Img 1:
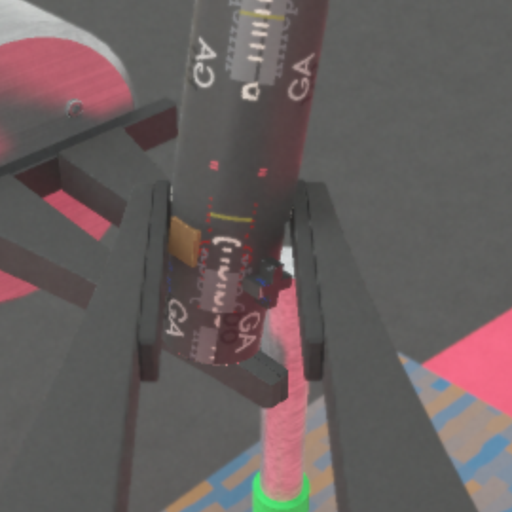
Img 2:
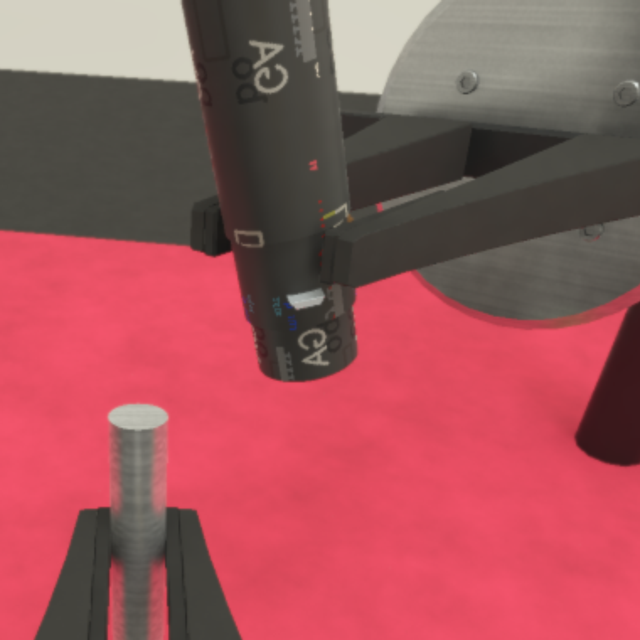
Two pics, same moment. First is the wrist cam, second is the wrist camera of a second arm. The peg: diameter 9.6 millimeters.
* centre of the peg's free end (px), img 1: (288, 262)
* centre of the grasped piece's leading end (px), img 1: (210, 337)
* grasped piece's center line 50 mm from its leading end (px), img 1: (256, 37)
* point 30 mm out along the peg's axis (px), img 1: (293, 124)
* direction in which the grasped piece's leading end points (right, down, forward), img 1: [-0.14, 0.93, 0.34]
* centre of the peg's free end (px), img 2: (138, 416)
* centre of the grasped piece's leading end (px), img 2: (307, 359)
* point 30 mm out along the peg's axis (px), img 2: (138, 225)
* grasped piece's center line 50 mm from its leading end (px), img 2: (258, 29)
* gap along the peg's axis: 5.7 mm
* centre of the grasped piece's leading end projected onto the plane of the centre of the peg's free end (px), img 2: (304, 390)
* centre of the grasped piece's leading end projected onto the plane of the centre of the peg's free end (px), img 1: (211, 363)
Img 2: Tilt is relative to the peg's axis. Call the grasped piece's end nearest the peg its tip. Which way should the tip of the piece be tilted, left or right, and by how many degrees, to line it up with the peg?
Left, 13 degrees
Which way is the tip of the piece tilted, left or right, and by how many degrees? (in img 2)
Right, 13 degrees
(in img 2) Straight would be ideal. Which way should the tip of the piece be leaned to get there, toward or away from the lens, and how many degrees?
Toward the lens, 4°
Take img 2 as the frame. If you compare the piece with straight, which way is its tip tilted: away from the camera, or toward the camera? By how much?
Away from the camera, 4 degrees
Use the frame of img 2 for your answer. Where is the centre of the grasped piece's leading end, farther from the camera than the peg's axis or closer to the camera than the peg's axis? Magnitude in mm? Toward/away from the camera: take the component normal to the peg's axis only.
farther, 13.0 mm
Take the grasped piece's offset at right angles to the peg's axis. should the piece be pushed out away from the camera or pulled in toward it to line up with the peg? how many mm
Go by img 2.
pulled in toward the camera, 13.0 mm
